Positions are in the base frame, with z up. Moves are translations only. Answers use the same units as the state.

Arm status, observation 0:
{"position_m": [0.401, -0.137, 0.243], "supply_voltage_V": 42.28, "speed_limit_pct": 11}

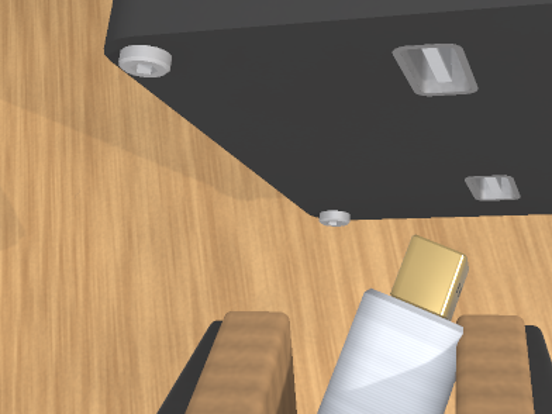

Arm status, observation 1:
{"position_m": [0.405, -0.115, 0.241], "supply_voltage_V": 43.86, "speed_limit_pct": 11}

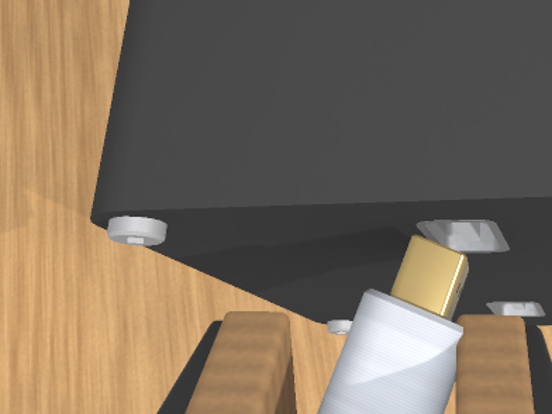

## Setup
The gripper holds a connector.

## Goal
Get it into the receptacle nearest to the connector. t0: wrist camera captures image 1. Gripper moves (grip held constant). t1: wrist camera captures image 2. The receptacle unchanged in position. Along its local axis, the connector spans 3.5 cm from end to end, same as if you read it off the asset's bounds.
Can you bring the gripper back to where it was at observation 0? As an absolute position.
[0.401, -0.137, 0.243]
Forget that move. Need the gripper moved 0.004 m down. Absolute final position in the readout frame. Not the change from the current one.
[0.405, -0.115, 0.237]
